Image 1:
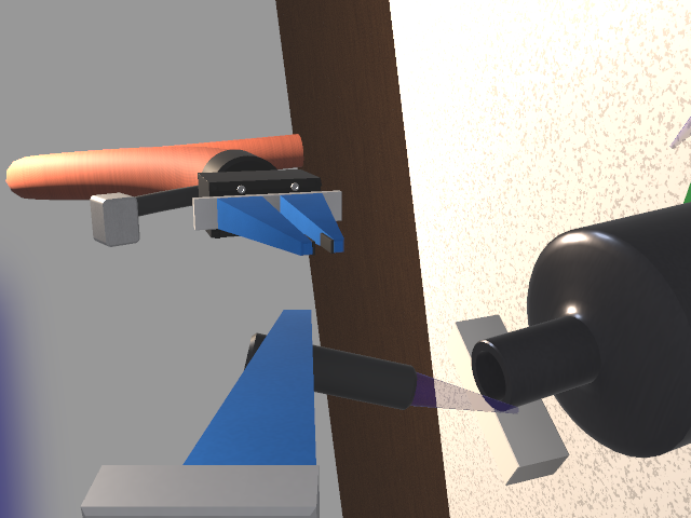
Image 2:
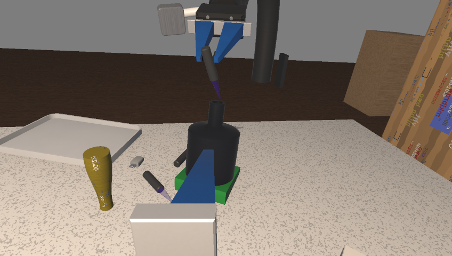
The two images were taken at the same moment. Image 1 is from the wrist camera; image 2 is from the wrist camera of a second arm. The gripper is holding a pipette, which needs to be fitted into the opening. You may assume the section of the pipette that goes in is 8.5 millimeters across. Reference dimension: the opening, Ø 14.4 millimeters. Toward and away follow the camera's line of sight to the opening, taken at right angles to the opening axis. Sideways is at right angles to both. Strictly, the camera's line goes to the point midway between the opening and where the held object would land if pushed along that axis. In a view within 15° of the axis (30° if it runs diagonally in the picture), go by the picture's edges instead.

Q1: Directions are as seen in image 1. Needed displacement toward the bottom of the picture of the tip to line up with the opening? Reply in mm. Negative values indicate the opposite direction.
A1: -10.5
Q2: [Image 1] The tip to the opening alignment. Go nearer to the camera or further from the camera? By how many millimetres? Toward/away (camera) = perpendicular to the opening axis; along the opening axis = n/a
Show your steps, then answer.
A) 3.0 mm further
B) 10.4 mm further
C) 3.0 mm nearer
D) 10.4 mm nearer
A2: Image 1: tip at [517, 410], opening at [490, 376]
Image 2: tip at [220, 98], opening at [217, 102]
Let g be the gap along the axis, d the offset away from image 1's camera, and s the offset downward in image 1
s ≈ 10.5 mm
In image 1 it looks -3.6 mm out along the axis: 0.88 g + 0.48 d - 0.02 s = -3.6
In image 2 it looks 5.4 mm out along the axis: 0.97 g - 0.21 d + 0.14 s = 5.4
Solving: g = 1.8 mm, d = -10.4 mm
Answer: B
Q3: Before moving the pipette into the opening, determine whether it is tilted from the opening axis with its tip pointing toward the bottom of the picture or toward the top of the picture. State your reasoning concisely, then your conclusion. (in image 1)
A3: Tip at [517, 410]
50 mm back along its center line: [326, 370]
If it were straight, that would be at [336, 471]
The difference has a component of 99.1 px toward the top of the picture
At about 4.29 px/mm, that's 99.1 / 4.29 = 23.1 mm
Its back end leans asin(23.1 / 50) = 28° that way, so its tip points toward the bottom of the picture
Answer: Down
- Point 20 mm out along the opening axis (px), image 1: [426, 395]
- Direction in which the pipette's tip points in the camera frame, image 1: [0.97, 0.22, 0.11]
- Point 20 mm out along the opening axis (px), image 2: [219, 86]
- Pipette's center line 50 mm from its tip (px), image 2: [209, 63]
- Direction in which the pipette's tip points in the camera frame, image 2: [0.23, 0.75, 0.62]
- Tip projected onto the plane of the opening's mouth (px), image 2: [219, 99]
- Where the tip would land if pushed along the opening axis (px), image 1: [523, 408]
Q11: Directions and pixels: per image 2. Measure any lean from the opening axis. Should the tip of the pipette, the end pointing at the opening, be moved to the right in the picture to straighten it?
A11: No
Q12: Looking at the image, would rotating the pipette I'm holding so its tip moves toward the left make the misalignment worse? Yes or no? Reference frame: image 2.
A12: No
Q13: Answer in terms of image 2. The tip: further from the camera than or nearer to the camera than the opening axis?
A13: Further
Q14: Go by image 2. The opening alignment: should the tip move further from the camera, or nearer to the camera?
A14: Nearer
